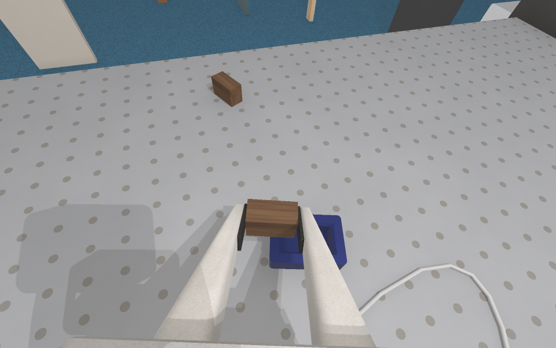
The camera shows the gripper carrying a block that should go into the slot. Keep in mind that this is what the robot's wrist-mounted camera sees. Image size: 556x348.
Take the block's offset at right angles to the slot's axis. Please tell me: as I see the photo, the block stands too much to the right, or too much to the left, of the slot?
Too much to the left

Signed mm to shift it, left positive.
-25.8 mm

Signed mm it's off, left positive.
25.8 mm
